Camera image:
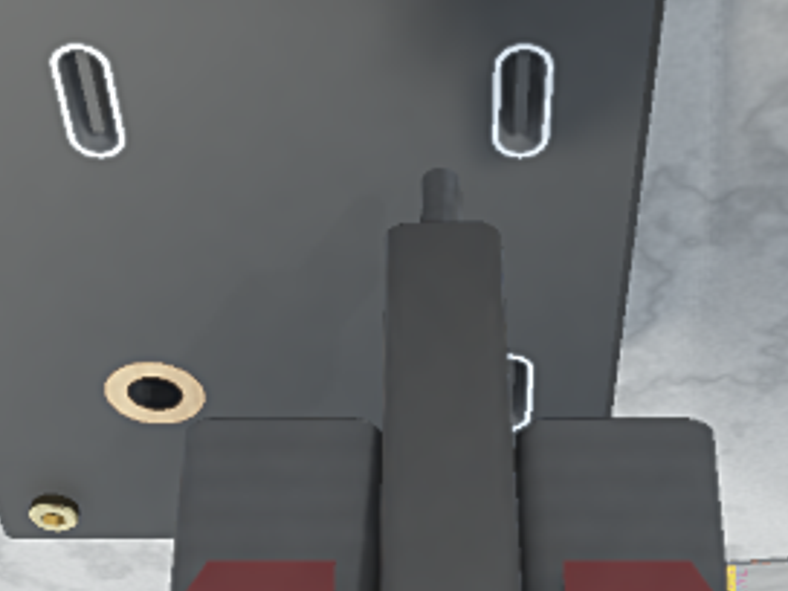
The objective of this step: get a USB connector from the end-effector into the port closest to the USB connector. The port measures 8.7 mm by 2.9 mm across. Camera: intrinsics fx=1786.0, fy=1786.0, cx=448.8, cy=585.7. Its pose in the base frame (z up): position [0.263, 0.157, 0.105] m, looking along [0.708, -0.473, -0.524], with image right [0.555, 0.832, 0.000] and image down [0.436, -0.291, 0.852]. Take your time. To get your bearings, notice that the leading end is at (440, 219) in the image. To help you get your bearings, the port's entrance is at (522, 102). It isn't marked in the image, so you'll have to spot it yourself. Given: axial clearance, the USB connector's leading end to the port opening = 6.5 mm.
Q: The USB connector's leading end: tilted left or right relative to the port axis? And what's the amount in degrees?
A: left, 1°
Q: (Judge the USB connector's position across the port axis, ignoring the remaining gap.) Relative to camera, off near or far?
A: Far
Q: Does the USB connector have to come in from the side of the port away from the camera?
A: Yes
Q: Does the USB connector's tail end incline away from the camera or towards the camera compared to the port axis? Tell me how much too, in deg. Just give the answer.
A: towards, 9°
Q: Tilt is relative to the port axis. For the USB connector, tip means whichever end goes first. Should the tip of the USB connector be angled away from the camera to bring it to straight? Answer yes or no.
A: no
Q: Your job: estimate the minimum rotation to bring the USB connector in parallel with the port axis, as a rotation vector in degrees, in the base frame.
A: [6, 7, 0]
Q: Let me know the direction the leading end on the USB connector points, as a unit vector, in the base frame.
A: [0.11, -0.10, -0.99]
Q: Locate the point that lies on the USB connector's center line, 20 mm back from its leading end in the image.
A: (446, 446)
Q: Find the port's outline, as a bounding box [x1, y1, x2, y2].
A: [498, 49, 547, 152]
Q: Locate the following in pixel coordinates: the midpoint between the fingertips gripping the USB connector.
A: (449, 469)
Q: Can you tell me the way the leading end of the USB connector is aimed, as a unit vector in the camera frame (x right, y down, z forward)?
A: [-0.02, -0.76, 0.64]
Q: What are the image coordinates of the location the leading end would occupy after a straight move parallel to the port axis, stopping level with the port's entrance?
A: (441, 144)
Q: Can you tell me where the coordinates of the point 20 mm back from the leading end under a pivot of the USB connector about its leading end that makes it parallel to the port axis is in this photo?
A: (440, 480)
